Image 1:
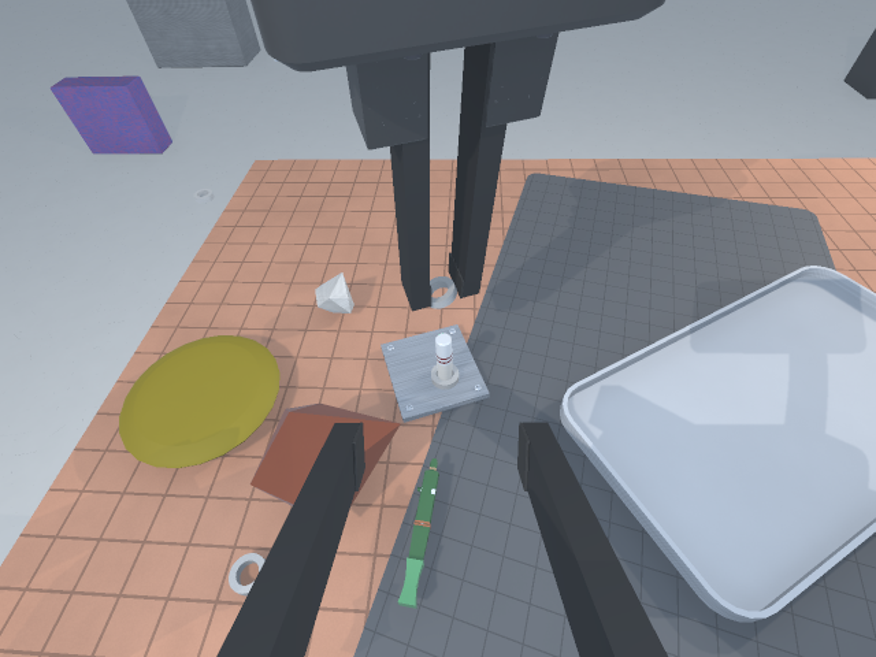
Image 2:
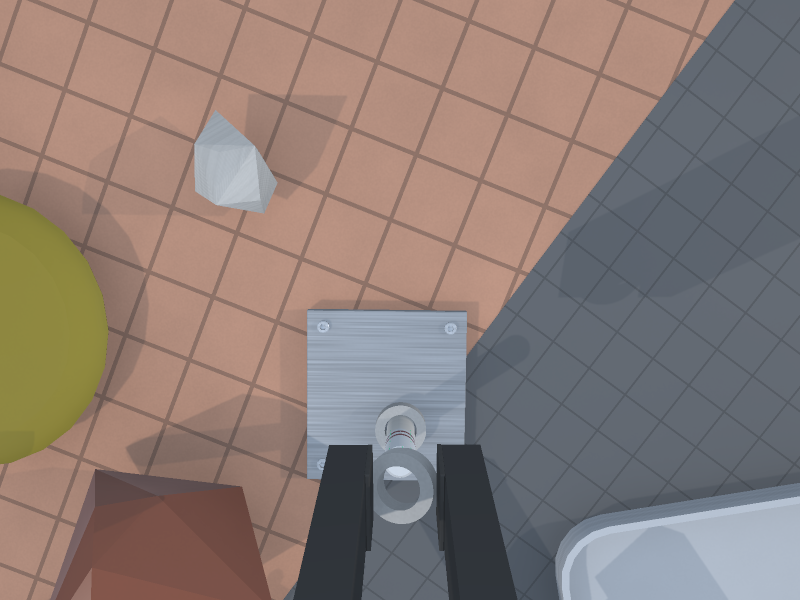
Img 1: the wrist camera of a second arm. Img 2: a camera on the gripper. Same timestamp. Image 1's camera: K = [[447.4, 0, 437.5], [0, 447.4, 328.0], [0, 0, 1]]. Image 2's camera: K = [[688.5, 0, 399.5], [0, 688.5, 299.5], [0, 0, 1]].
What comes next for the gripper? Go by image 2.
Swing the held spacer's rear end 16° right, pivoting on its leading end. Move the held spacer 1 mm left and 5 mm away from the camera. Then guide it straight on.
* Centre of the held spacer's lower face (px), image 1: (441, 295)
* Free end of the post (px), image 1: (443, 338)
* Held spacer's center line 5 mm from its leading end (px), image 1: (438, 289)
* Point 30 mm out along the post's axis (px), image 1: (441, 300)
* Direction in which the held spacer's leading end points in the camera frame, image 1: [0.30, 0.56, 0.77]
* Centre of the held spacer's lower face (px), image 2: (404, 481)
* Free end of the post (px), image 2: (400, 463)
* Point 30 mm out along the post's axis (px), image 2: (399, 503)
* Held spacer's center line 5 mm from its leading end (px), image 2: (398, 488)
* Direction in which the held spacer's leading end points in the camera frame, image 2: [0.28, -0.06, 0.96]
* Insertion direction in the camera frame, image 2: [0.01, -0.08, 1.00]
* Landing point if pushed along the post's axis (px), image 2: (404, 446)
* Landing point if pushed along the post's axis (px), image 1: (442, 331)
